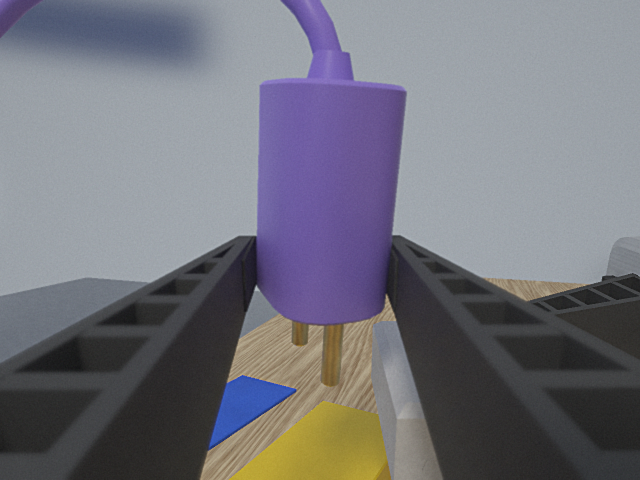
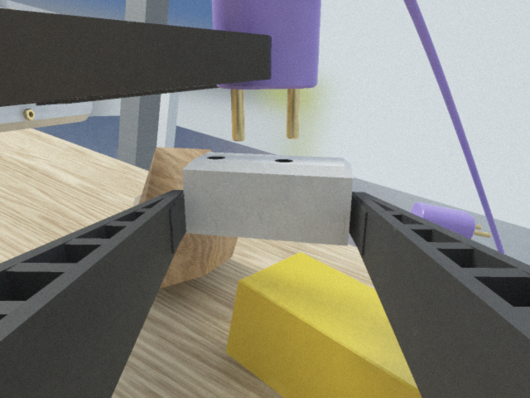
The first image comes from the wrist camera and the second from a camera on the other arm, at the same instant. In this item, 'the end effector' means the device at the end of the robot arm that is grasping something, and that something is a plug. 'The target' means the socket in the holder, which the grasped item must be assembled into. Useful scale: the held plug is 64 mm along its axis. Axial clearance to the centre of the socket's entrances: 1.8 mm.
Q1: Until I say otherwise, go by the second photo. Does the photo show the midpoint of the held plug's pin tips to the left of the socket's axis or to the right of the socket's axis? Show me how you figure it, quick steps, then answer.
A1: Tip at (266, 139), socket at (249, 159)
Gap along the axis ≈ 1.8 mm
Pushed straight in, it lands at (265, 144)
Its miss has a component of 16.1 px right
Scale that way ≈ 3.23 px/mm
Offset = 16.1 / 3.23 = 5.0 mm
Final answer: right
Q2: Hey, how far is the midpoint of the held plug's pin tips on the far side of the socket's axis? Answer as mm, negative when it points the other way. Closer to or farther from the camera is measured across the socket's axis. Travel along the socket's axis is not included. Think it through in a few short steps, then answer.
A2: The second photo: tip at (266, 139), socket at (249, 159)
The first photo: tip at (313, 361), socket at (430, 366)
Let g be the gap along the axis, d the offset away from the second photo's camera, and s the offset to the right in the second photo
s ≈ 5.0 mm
In the second photo it looks 6.8 mm out along the axis: 0.98 g + 0.18 d = 6.8
In the first photo it looks -27.4 mm across the axis (right is positive): -0.89 d - 0.45 s = -27.4
Solving: g = 1.7 mm, d = 28.3 mm
Final answer: 28.3
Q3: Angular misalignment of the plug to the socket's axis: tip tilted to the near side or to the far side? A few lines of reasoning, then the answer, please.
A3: If it were straight, the plug would be seen about 82° from end-on
It's seen about 79° from end-on
Its back end leans 82 - 79 = 3° to the near side, so its tip points to the far side
Final answer: far side
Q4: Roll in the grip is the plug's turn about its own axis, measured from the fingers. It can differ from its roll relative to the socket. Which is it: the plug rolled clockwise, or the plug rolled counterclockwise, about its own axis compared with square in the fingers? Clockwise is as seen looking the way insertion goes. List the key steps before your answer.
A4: Across its tip, its midline runs from (232, 140) to (298, 137)
Square in the fingers, that would run from (233, 138) to (299, 140)
So it's rolled about 23° counterclockwise
Final answer: counterclockwise
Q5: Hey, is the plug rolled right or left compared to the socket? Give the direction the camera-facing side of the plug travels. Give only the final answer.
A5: right
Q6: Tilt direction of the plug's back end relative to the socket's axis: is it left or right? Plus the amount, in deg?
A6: 1° left
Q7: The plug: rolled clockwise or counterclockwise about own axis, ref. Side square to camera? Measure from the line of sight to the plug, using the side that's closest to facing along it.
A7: counterclockwise
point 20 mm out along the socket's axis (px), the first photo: (435, 290)
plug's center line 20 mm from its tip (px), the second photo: (266, 78)
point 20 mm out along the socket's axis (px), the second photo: (249, 82)
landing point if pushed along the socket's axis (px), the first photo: (313, 367)
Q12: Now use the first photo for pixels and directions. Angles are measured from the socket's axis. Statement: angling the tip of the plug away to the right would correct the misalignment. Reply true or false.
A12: true
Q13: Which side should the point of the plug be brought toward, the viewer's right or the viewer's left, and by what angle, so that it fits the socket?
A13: The viewer's right, 3°
